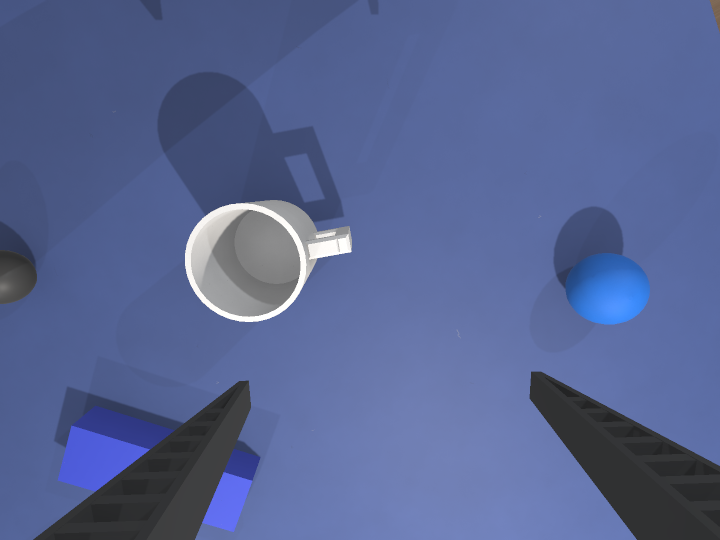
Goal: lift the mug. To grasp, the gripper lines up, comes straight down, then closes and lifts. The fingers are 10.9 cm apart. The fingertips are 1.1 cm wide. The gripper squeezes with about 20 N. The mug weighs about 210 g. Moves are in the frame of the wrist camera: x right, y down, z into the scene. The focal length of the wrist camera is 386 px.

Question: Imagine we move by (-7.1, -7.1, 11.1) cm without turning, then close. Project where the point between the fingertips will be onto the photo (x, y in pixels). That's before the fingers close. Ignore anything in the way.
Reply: (271, 233)

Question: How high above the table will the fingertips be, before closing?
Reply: 6.3 cm

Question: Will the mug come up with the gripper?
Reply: Yes

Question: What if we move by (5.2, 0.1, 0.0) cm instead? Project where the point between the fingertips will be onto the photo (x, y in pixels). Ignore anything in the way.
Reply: (523, 392)

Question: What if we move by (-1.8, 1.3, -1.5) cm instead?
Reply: (343, 438)

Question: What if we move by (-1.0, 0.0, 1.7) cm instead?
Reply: (364, 376)

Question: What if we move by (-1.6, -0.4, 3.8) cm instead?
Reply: (351, 356)
